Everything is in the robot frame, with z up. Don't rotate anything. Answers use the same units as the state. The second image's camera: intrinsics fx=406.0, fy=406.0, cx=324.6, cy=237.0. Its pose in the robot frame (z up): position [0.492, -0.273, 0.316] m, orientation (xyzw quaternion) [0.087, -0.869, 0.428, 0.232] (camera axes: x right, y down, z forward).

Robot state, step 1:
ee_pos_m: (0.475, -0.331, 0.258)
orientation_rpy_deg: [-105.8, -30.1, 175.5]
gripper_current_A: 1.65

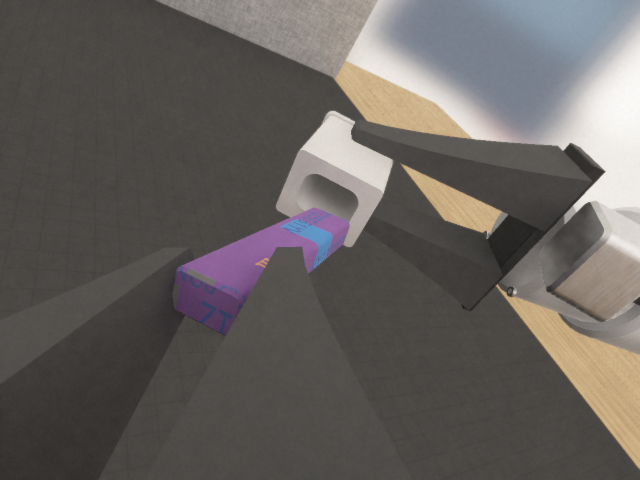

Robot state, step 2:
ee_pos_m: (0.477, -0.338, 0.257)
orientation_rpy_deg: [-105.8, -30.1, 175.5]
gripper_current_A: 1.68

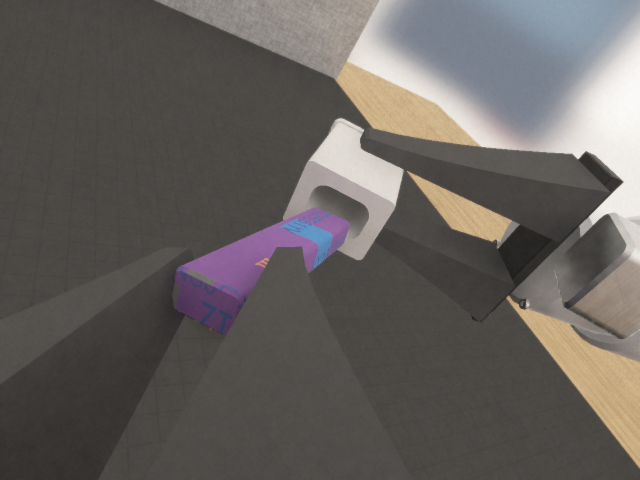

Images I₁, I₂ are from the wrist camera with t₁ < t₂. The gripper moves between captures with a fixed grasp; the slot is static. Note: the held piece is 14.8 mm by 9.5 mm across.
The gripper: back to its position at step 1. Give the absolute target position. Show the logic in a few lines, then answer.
Now at (0.477, -0.338, 0.257)
Move by (-0.002, 0.007, 0.001)
x: 0.477 - 0.002 = 0.475
y: -0.338 + 0.007 = -0.331
z: 0.257 + 0.001 = 0.258
Final answer: (0.475, -0.331, 0.258)
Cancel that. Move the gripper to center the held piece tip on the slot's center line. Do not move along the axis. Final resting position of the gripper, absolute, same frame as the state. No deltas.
(0.477, -0.338, 0.260)
